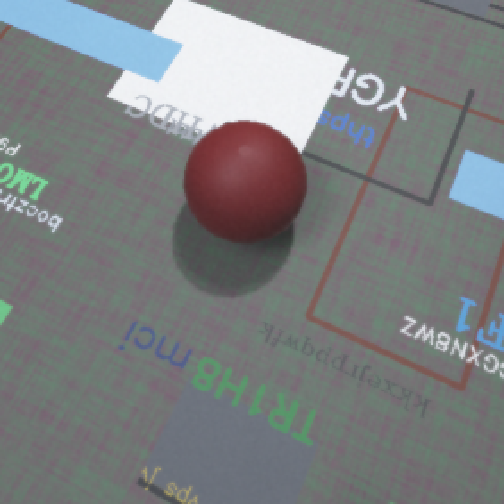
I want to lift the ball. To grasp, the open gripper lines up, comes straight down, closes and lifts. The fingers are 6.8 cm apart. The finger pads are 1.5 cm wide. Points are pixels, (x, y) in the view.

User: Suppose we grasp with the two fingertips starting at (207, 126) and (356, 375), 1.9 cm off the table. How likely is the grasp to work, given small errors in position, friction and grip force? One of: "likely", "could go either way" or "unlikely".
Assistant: could go either way
